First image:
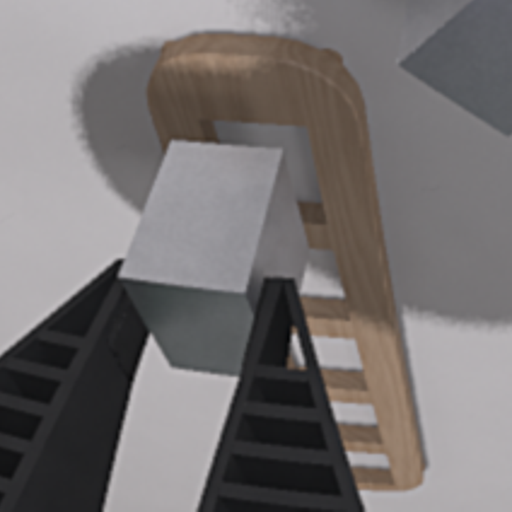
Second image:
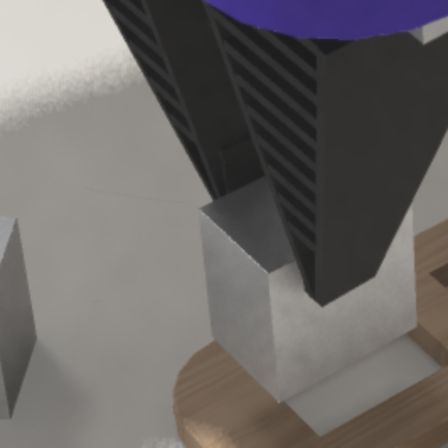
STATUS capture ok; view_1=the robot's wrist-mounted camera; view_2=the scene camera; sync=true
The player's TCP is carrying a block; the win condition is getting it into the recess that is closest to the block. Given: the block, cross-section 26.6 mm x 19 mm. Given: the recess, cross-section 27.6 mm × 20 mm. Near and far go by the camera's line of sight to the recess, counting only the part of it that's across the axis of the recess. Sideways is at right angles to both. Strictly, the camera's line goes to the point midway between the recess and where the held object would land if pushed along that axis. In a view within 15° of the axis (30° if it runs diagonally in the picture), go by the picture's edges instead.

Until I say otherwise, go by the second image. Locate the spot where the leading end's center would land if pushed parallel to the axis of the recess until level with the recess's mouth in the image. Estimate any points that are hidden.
(318, 383)
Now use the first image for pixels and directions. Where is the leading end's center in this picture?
(243, 198)
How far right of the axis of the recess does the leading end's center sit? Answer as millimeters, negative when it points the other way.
-2.6
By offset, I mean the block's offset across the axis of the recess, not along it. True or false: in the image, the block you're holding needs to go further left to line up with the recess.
False
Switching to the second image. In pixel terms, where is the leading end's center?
(314, 332)
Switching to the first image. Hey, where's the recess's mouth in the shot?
(265, 175)
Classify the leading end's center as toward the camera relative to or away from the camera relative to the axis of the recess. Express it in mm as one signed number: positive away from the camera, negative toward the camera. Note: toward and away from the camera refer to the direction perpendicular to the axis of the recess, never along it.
-6.8
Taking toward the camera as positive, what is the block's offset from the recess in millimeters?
6.8 mm
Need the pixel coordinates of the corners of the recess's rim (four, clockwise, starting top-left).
(198, 119), (306, 126), (327, 225), (229, 216)
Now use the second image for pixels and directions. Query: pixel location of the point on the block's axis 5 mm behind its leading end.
(313, 309)
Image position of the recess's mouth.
(355, 363)
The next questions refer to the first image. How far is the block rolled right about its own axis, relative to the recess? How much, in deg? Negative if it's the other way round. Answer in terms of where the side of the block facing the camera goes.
-1
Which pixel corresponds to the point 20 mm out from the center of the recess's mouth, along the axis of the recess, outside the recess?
(241, 261)
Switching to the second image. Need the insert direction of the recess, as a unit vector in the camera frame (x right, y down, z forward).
[-0.04, 0.80, 0.60]
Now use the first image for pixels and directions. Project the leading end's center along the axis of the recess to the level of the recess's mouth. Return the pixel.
(257, 148)
